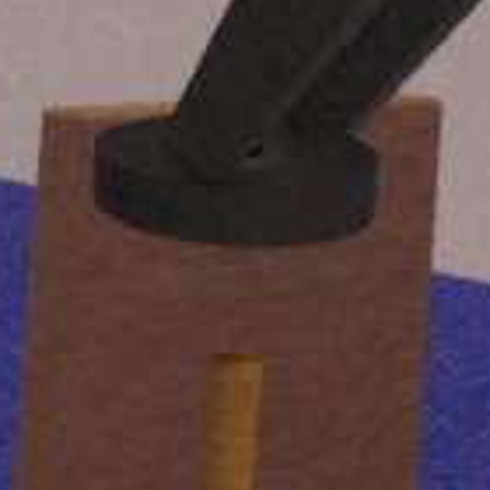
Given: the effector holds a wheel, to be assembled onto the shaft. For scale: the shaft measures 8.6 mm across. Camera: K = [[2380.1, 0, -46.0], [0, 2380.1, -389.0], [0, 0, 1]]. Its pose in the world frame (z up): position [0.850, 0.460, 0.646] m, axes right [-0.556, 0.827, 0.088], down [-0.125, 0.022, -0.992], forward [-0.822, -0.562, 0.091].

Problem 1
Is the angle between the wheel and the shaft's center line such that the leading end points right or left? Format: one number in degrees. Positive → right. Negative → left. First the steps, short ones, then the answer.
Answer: Leading end at x=233, y=206
10 mm back along its center line: x=235, y=144
If it were straight, that would be at x=238, y=143
The difference has a component of 2.9 px left
At about 6.32 px/mm, that's 2.9 / 6.32 = 0.5 mm
Its tail end leans asin(0.5 / 10) = 3° that way, so its leading end points right
So: +3
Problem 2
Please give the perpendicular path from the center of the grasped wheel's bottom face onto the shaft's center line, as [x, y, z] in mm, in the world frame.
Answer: [-0.5, 1.9, 0.0]
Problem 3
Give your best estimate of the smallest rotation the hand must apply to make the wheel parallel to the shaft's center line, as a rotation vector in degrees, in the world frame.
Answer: [1, -8, 0]
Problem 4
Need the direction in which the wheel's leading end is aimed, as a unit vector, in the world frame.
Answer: [-0.14, -0.02, -0.99]
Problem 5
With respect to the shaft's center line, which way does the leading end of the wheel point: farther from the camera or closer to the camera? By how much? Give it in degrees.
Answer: 8 deg farther
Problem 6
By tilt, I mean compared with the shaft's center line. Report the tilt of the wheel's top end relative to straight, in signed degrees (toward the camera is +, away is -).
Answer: +8°
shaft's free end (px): x=234, y=357
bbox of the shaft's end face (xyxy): [214, 353, 254, 362]
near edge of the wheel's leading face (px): x=231, y=248
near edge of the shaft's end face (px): x=234, y=362
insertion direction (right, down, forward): [-0.09, 0.99, -0.09]
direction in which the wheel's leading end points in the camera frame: [-0.02, 1.00, 0.04]
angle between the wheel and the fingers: 34 deg
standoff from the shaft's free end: 23.3 mm
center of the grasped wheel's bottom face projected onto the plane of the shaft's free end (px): x=222, y=355
